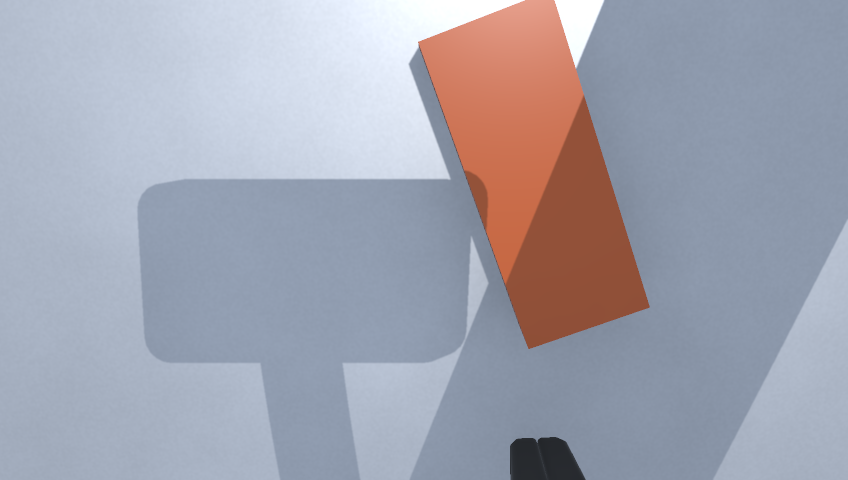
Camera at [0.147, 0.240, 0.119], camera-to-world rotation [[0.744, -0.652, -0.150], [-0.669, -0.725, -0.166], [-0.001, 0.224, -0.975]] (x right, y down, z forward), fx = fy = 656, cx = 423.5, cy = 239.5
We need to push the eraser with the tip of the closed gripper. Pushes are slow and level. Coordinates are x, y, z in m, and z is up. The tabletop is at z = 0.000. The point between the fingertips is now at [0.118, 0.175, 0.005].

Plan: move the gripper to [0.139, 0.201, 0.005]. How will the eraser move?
It slides along with almost no turn.
